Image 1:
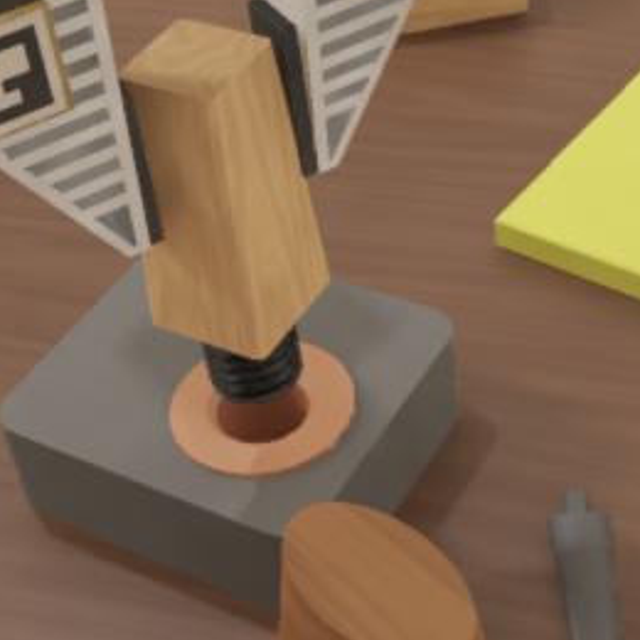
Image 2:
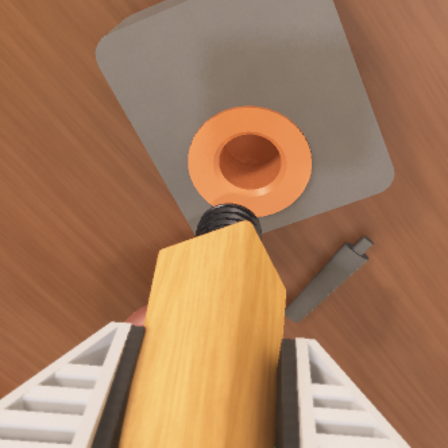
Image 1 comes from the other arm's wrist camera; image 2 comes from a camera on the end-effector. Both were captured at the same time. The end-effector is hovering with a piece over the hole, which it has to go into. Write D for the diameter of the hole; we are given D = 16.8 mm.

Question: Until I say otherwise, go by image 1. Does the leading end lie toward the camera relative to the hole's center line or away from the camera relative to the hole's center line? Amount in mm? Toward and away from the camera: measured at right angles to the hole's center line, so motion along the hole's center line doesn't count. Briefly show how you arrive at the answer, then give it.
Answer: Image 1: leading end at [256, 372], hole at [261, 403]
Image 2: leading end at [229, 229], hole at [249, 165]
Let g be the gap along the axis, d the offset away from image 1's camera, and s the offset to the right in image 1
s ≈ 0.1 mm
In image 1 it looks 5.2 mm out along the axis: 0.71 g + 0.7 d = 5.2
In image 2 it looks 15.9 mm out along the axis: 0.48 g - 0.82 d + 0.32 s = 15.9
Solving: g = 16.7 mm, d = -9.6 mm
=> toward, 9.6 mm
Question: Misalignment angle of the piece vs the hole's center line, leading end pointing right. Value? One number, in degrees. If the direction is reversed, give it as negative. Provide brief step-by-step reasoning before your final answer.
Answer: Leading end at [256, 372]
50 mm back along its center line: [208, 129]
If it were straight, that would be at [209, 129]
The difference has a component of 0.6 px left
At about 6.84 px/mm, that's 0.6 / 6.84 = 0.1 mm
Its tail end leans asin(0.1 / 50) = 0° that way
=> 0
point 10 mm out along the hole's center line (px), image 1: [253, 363]
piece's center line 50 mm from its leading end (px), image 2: [203, 415]
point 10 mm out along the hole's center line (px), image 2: [248, 184]
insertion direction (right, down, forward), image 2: [-0.01, -0.40, 0.91]
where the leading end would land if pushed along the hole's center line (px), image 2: [234, 192]
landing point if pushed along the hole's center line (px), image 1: [269, 442]
